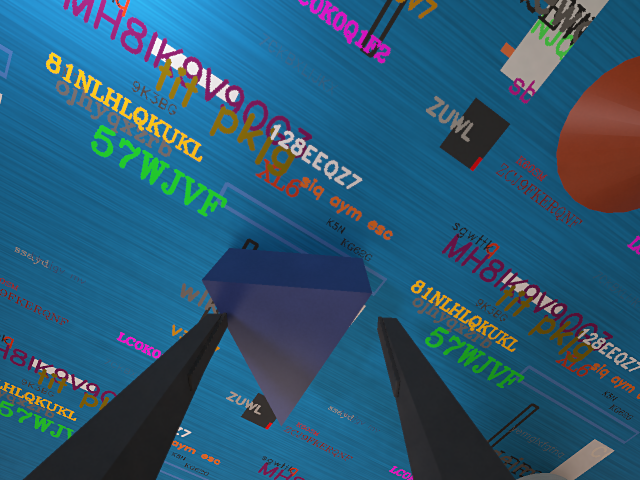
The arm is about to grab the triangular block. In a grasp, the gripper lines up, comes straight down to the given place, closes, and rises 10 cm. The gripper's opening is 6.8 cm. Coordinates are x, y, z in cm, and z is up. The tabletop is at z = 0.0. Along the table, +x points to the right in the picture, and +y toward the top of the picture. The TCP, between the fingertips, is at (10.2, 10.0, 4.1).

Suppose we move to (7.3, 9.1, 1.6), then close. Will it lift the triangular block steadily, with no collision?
No.
